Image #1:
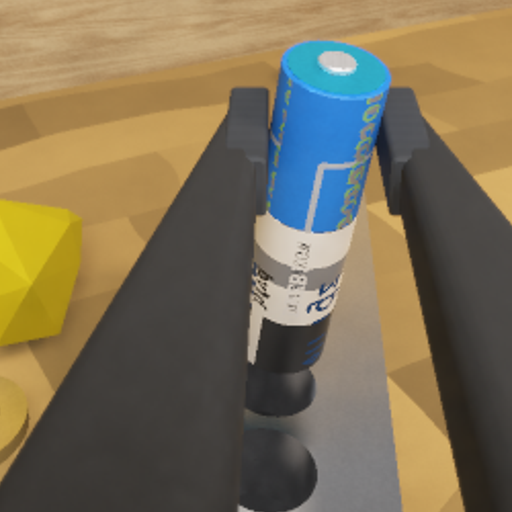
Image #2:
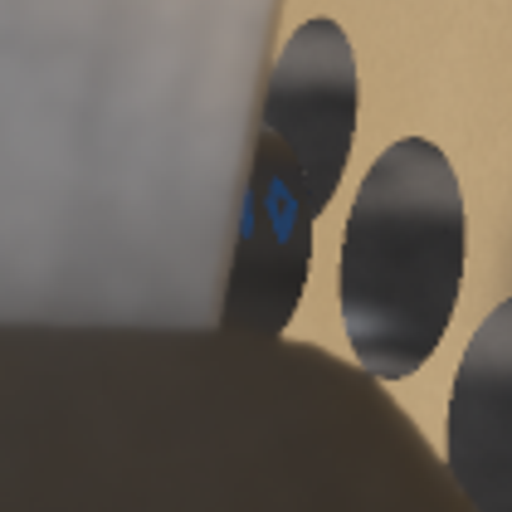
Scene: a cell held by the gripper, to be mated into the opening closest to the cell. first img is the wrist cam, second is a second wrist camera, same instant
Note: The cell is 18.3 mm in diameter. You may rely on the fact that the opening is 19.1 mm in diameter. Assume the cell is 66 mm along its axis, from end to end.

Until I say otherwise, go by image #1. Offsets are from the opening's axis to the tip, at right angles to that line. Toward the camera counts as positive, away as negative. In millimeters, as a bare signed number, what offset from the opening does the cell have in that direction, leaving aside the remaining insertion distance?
1
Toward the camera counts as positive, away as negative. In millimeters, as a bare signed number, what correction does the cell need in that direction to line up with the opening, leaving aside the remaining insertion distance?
-1
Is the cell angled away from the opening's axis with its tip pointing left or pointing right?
left
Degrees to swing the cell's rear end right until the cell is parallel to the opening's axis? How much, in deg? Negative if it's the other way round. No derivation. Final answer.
-2
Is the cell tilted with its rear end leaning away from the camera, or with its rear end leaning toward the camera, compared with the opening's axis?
toward
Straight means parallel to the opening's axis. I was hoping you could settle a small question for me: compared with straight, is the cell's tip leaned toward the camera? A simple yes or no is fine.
No
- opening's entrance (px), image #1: (272, 382)
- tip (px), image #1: (279, 337)
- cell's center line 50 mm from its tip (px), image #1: (321, 140)
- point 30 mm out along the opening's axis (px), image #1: (290, 263)
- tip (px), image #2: (245, 238)
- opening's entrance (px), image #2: (398, 257)
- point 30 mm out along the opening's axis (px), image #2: (22, 196)
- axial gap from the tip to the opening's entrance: 13 mm
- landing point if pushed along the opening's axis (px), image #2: (404, 264)
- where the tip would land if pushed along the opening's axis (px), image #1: (272, 386)
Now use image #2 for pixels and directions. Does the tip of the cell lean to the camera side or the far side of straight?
It leans to the far side, by 8°.
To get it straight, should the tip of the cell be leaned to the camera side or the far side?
Lean it 8° to the camera side.
